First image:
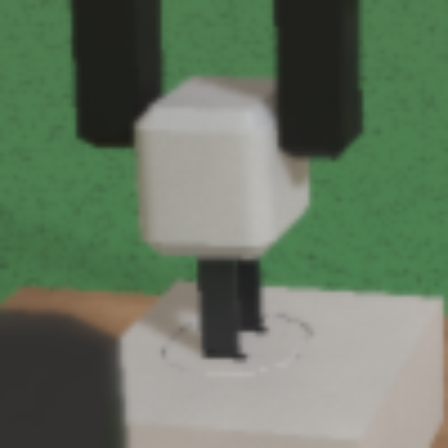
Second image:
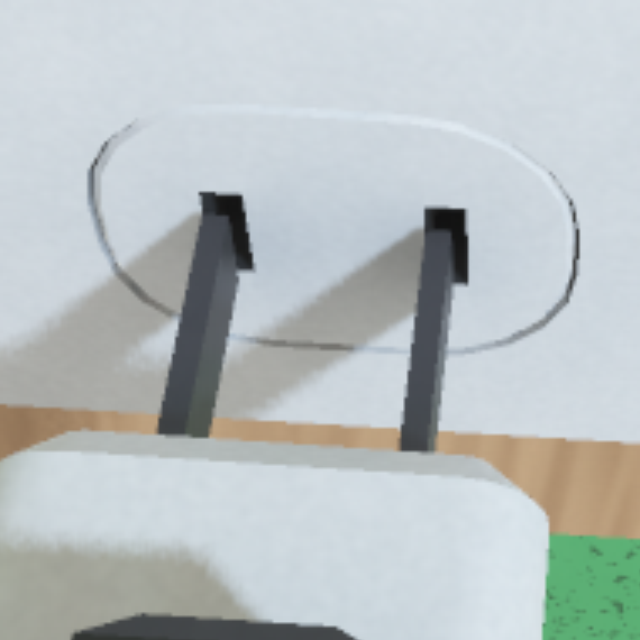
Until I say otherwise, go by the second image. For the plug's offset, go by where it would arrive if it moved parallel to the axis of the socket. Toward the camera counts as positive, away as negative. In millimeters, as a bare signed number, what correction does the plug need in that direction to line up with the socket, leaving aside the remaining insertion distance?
1

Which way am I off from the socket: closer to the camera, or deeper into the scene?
Deeper into the scene.
